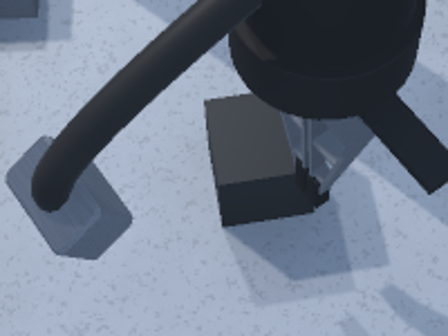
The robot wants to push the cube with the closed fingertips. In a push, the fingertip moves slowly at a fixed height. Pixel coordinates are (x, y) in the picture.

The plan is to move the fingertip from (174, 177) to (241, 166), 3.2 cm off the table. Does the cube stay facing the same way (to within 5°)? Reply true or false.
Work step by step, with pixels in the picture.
In the picture, it goes mostly right.
The center of mass is at (260, 157). Projected to the push's height, it's at (260, 148).
The push's line passes below the center of mass.
Pushing right, below the center of mass, turns it counterclockwise.
Answer: false
